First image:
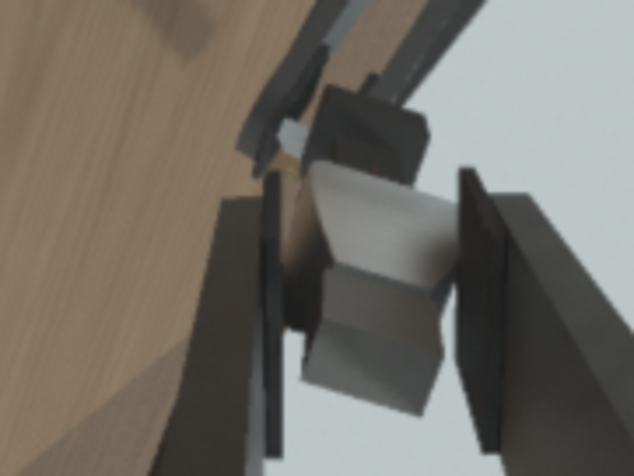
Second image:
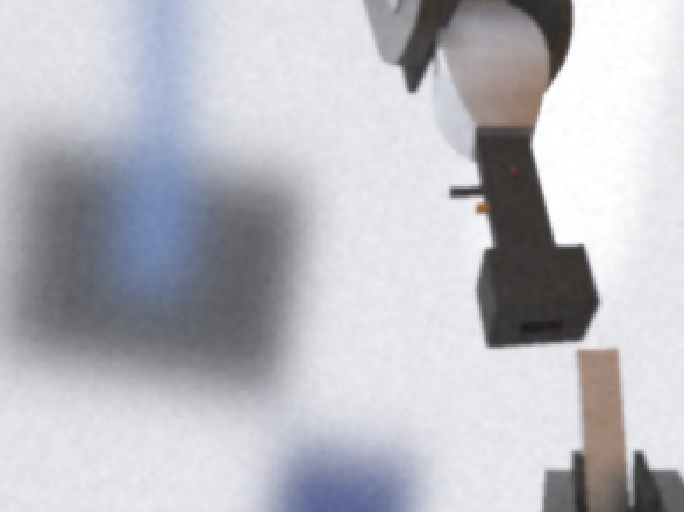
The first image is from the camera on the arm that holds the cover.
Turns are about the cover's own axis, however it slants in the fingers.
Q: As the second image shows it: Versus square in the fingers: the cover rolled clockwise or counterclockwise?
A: Counterclockwise

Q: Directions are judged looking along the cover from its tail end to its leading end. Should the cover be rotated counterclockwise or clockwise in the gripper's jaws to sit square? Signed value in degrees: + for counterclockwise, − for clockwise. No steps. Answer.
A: +18.2

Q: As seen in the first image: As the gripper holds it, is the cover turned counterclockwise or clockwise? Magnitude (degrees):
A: 18.2° clockwise
